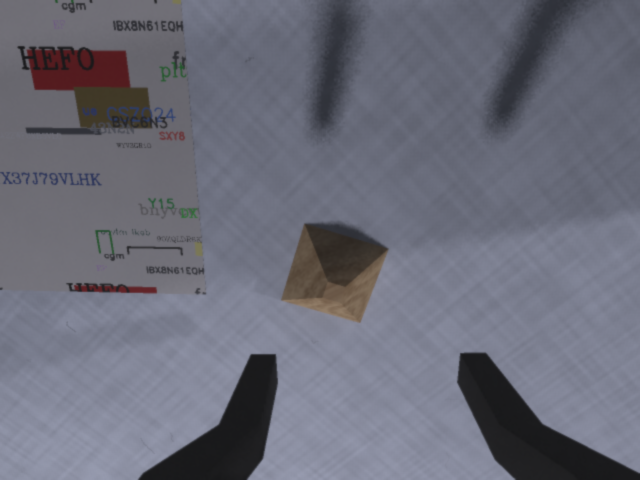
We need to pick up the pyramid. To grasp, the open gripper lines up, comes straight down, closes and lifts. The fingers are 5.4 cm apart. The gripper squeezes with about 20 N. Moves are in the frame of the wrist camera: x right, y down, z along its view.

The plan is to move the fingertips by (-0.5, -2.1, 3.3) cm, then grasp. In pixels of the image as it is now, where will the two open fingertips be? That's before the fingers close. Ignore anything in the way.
(272, 284) and (413, 283)

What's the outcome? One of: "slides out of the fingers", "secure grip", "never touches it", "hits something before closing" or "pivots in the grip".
never touches it

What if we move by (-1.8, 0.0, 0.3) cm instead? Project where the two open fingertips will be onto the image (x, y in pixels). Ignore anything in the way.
(220, 365) and (396, 365)

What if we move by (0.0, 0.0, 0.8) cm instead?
(279, 361) and (449, 360)
